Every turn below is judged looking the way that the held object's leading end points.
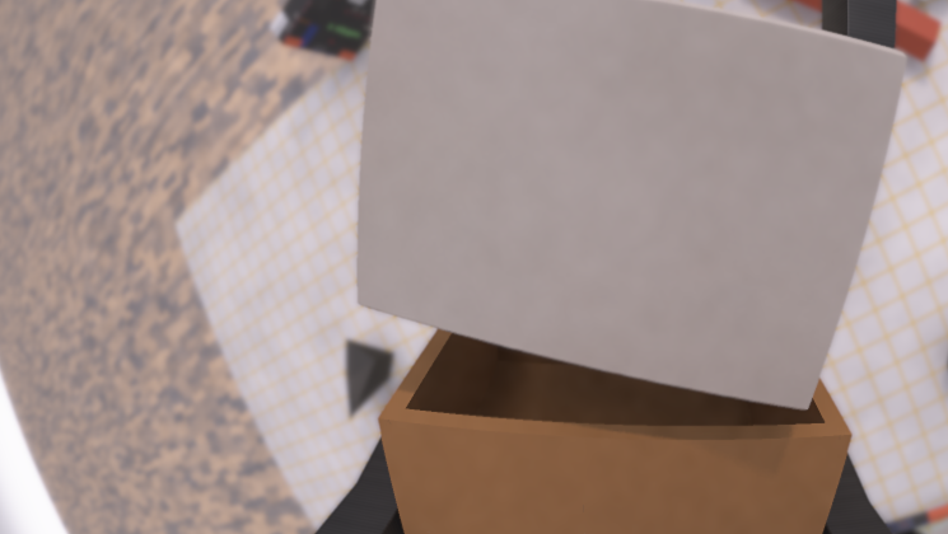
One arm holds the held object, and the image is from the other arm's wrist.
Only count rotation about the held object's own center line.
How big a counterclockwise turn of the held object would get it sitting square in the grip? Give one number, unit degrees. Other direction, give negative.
8.3
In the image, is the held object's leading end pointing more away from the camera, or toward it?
away
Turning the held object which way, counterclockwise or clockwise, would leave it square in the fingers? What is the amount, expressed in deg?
counterclockwise, 8.3°
